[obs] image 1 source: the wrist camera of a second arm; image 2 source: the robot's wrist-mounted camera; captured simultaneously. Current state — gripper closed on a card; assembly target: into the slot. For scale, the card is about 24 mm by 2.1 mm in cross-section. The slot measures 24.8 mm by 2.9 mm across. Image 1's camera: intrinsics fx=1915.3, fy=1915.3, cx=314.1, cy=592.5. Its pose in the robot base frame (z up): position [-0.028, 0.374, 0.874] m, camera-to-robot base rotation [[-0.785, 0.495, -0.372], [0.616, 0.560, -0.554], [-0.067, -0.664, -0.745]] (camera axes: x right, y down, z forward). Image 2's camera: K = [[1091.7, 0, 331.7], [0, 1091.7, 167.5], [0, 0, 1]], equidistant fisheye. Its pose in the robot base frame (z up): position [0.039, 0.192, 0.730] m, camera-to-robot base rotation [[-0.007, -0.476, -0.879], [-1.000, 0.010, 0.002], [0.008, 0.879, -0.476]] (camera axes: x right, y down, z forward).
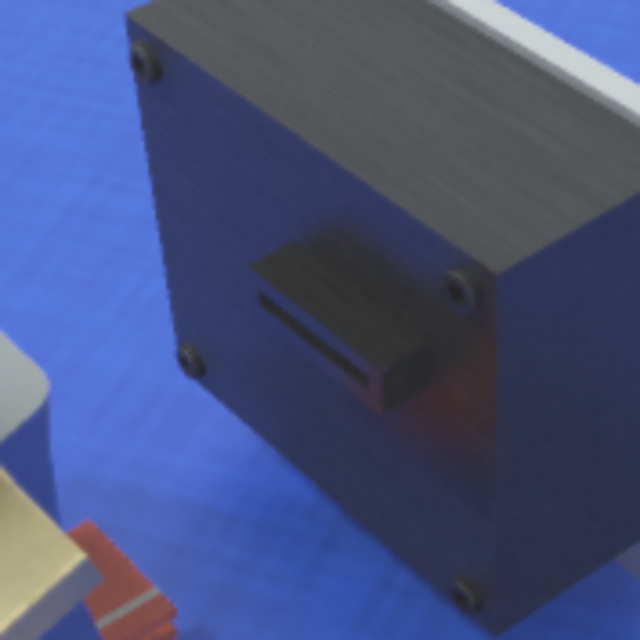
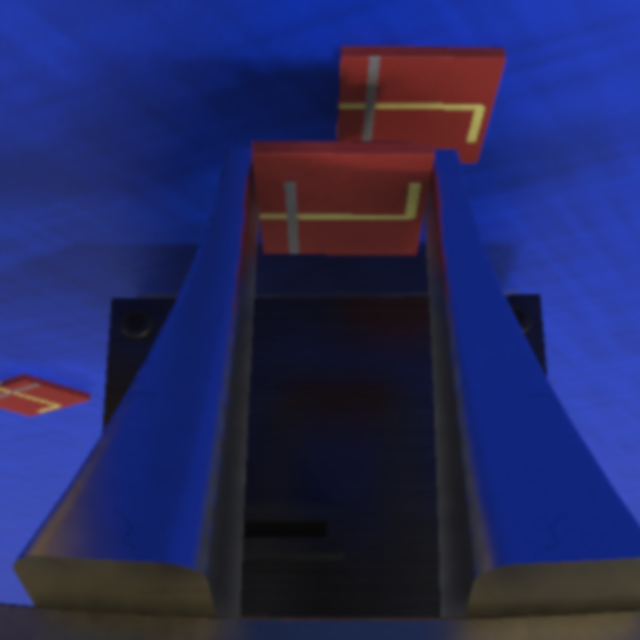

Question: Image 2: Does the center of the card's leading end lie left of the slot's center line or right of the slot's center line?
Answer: right
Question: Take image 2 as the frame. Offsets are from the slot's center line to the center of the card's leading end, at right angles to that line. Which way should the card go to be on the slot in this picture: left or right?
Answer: left
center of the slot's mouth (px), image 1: [312, 339]
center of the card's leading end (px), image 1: [133, 566]
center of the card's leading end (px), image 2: [340, 248]
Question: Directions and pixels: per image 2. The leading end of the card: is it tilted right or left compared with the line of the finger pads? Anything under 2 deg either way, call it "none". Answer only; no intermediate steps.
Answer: none
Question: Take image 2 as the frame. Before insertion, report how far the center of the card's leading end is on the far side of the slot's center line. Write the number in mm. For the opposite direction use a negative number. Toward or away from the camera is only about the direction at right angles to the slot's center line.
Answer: +37.4
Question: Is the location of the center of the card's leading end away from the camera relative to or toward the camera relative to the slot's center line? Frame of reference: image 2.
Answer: away
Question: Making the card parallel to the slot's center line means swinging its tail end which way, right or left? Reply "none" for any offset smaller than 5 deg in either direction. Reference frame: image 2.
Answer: none
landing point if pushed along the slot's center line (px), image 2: [340, 309]
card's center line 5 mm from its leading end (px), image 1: [106, 582]
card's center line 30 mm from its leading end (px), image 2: [343, 155]
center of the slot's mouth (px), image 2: [253, 528]
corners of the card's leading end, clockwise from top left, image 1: [90, 518], [176, 607], [178, 616], [92, 527]
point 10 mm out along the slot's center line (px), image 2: [248, 518]
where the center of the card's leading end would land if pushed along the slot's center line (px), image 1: [271, 484]
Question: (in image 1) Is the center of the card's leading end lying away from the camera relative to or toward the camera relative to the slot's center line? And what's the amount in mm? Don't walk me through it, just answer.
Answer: away, 39.6 mm
